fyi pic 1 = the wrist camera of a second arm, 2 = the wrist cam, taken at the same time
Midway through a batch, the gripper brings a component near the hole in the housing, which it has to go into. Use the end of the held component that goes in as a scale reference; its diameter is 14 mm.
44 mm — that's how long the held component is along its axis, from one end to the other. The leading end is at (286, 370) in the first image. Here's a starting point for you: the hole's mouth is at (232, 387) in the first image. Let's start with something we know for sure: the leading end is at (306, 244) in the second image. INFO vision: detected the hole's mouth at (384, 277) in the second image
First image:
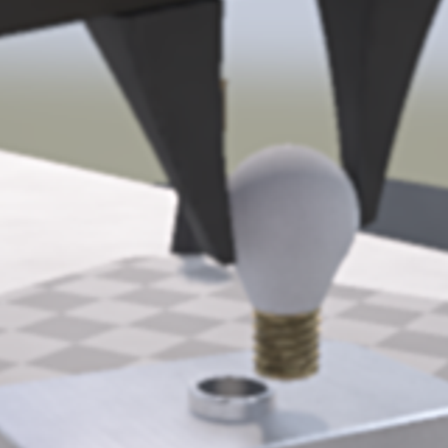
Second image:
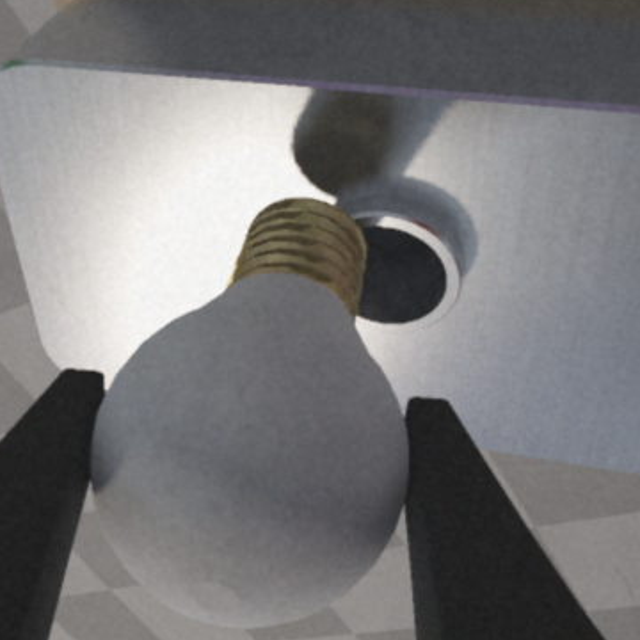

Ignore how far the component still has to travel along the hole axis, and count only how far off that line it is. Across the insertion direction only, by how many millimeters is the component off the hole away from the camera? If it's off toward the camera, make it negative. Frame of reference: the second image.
-5 mm
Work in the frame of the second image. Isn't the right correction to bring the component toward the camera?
No
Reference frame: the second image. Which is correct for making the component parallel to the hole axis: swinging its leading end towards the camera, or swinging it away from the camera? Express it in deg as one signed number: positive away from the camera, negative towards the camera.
-1
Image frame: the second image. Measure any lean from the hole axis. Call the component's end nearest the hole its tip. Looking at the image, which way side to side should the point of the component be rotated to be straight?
Right
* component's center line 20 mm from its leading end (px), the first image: (286, 272)
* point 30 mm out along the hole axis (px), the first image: (237, 239)
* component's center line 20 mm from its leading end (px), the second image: (273, 370)
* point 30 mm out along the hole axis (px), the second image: (336, 479)
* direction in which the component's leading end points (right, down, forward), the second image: [0.18, -0.58, 0.79]
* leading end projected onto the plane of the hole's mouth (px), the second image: (314, 222)
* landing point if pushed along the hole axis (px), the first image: (285, 391)
